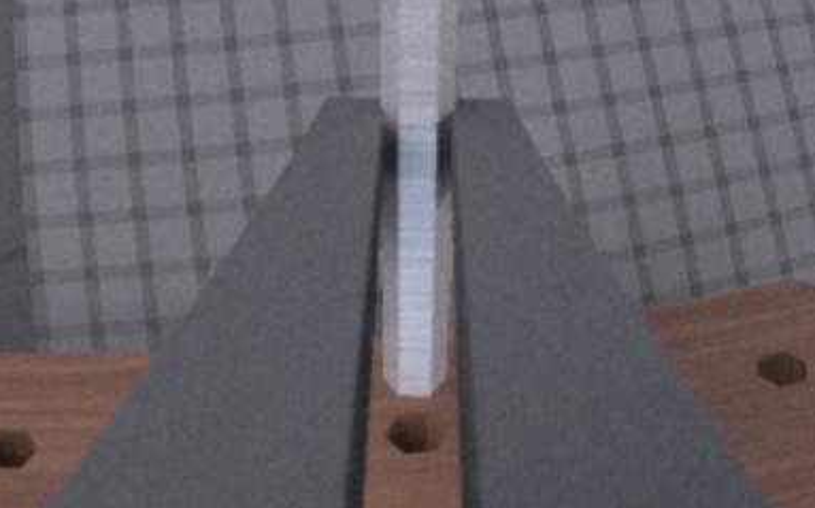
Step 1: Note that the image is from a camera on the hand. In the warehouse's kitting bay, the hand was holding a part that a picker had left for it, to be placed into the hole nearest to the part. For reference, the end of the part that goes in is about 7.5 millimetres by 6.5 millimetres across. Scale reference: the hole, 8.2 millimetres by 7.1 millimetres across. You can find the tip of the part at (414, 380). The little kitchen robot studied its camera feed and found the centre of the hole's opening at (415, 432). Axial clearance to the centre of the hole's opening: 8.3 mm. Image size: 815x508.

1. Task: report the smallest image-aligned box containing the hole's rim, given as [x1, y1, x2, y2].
[385, 412, 446, 453]
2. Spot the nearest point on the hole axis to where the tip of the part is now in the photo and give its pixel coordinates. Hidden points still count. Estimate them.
(416, 386)
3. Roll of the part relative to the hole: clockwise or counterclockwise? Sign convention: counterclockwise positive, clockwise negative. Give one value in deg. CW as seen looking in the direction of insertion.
-10.3
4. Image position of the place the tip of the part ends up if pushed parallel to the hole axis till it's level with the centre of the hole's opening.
(414, 427)
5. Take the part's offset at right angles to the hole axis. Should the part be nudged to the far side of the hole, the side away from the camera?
No
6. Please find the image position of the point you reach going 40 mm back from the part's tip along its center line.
(418, 89)
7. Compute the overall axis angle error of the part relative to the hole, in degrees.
0.2 degrees
